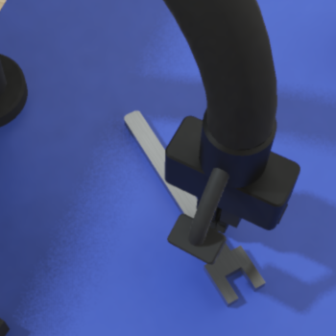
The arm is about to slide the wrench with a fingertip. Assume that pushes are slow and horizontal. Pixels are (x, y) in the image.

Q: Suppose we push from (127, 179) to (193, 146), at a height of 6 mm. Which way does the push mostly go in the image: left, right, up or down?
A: right

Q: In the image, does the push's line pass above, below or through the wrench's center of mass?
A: Above it

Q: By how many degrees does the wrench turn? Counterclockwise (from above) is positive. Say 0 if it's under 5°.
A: -28
